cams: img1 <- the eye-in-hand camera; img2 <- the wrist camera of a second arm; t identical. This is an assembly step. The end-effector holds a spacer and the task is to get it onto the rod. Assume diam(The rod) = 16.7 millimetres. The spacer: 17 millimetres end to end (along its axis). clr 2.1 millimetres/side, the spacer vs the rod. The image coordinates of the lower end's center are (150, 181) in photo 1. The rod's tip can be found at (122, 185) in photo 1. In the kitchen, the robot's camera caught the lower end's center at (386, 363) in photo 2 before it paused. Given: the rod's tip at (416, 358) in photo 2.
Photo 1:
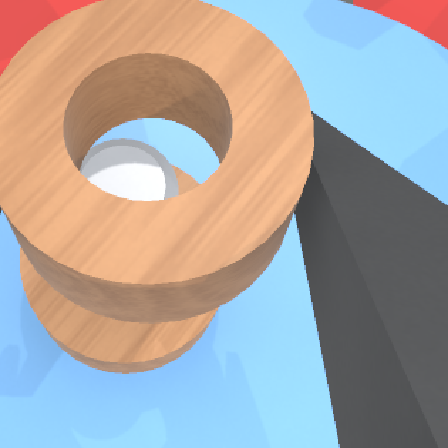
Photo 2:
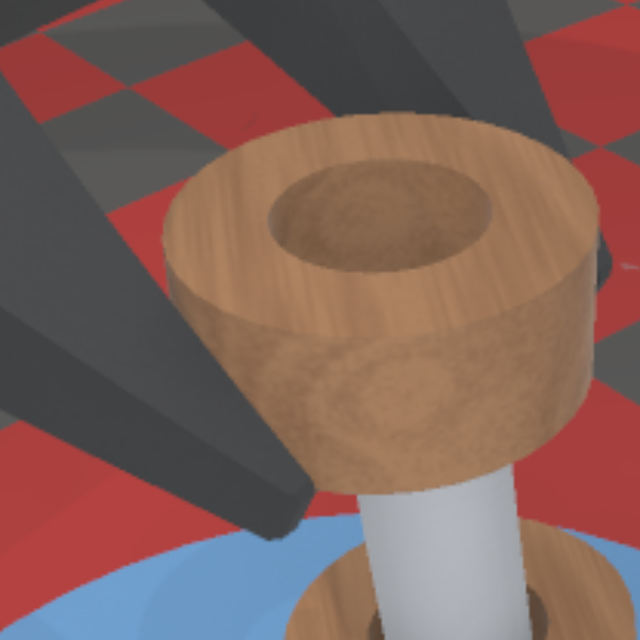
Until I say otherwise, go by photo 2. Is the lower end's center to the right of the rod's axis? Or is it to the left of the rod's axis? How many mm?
3.0 mm left
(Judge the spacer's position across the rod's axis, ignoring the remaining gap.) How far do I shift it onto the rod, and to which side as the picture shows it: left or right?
3.0 mm to the right
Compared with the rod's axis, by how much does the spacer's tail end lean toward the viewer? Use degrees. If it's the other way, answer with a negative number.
1.7
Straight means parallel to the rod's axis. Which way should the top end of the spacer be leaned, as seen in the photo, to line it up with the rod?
Left
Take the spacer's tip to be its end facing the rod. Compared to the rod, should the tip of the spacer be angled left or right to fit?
Right.
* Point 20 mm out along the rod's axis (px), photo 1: (119, 127)
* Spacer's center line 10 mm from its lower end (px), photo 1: (148, 148)
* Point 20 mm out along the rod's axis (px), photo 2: (393, 180)
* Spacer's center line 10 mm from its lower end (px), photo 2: (382, 275)
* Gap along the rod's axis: 1.8 mm
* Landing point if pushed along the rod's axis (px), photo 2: (389, 379)
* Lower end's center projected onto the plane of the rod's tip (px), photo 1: (150, 185)
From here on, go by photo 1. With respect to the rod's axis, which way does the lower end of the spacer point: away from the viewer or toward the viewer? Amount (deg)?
4.5° toward
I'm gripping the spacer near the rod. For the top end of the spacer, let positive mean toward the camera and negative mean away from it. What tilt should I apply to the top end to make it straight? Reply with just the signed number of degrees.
4.5
